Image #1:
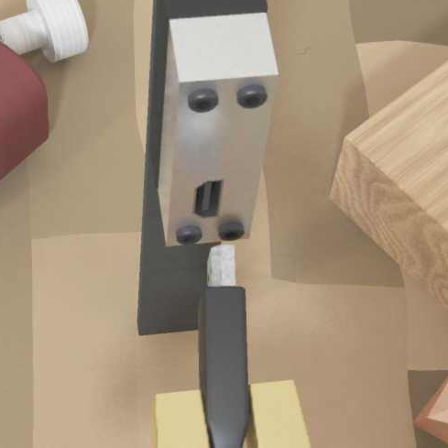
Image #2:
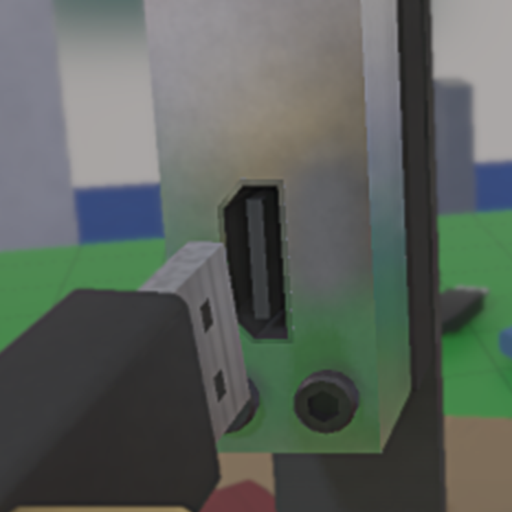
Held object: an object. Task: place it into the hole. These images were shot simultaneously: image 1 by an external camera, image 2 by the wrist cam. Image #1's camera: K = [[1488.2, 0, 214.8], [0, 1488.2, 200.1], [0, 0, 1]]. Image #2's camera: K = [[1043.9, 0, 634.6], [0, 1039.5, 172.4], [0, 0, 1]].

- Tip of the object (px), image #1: (220, 254)
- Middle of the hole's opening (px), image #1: (207, 199)
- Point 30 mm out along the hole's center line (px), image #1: (228, 328)
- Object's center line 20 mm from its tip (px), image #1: (222, 349)
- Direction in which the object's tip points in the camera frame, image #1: [-0.02, -0.94, 0.33]
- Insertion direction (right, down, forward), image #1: [-0.14, -0.85, 0.50]
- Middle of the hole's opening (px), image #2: (255, 262)
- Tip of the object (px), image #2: (210, 319)
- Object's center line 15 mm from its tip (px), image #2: (104, 440)
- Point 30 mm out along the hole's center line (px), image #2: (90, 404)
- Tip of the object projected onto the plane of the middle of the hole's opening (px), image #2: (265, 270)
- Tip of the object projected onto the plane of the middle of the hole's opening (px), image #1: (211, 200)
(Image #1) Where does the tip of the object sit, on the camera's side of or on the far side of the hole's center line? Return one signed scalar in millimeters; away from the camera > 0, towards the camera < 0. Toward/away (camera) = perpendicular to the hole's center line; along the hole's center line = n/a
0.8
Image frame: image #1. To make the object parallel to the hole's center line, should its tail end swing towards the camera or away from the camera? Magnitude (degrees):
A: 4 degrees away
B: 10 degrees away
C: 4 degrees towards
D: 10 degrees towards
D
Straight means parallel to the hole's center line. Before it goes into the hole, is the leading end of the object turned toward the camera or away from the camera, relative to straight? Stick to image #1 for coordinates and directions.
toward
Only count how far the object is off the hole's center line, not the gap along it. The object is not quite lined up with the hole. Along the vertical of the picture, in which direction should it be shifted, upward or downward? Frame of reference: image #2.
Upward
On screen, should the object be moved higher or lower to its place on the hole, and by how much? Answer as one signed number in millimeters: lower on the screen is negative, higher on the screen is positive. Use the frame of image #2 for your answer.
+0.7 mm
